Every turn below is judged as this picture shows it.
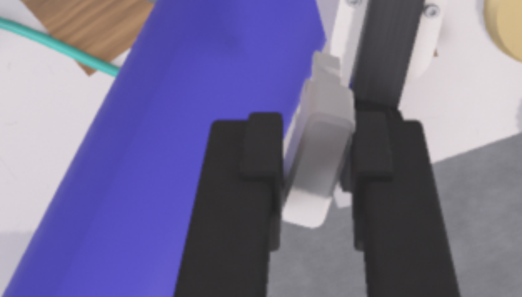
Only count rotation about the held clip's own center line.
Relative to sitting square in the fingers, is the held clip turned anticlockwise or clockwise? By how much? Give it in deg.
17° clockwise
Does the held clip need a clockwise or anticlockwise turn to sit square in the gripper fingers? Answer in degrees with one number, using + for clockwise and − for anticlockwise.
-17
